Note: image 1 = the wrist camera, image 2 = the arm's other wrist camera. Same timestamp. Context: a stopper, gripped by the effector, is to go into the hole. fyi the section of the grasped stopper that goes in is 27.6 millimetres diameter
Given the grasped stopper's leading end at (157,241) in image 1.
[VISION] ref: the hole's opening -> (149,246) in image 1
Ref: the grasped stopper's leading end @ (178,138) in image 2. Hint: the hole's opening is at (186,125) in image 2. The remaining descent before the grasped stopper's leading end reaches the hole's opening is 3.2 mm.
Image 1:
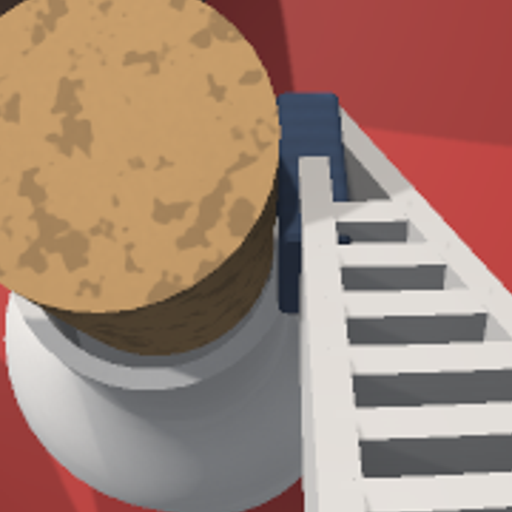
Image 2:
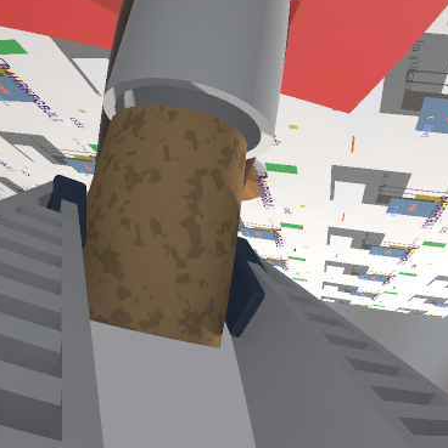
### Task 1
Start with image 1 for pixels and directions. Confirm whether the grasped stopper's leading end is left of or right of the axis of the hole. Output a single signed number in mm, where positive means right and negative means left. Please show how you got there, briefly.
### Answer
Leading end at (157,241), hole at (149,246)
Gap along the axis ≈ 3.2 mm
Pushed straight in, it lands at (159,248)
Its miss has a component of 10.6 px right
Scale that way ≈ 8.8 px/mm
Offset = 10.6 / 8.8 = 1.2 mm
=> 1.2

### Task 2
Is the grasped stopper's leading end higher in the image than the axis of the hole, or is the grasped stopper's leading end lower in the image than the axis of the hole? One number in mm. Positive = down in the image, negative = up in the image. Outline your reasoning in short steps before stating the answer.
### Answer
Leading end at (157,241), hole at (149,246)
Gap along the axis ≈ 3.2 mm
Pushed straight in, it lands at (159,248)
Its miss has a component of 2.2 px down in the image
Scale that way ≈ 8.48 px/mm
Offset = 2.2 / 8.48 = 0.3 mm
=> 0.3

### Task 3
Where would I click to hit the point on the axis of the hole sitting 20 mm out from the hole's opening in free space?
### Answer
(130,195)

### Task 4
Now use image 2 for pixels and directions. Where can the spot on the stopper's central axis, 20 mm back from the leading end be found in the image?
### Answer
(155,242)

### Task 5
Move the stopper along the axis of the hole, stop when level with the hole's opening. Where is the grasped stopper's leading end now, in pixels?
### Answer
(181,122)

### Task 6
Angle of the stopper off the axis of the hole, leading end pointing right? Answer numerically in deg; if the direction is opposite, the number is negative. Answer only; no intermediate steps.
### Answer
-3

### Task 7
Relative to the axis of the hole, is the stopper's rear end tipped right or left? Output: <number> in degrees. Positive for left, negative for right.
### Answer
-3
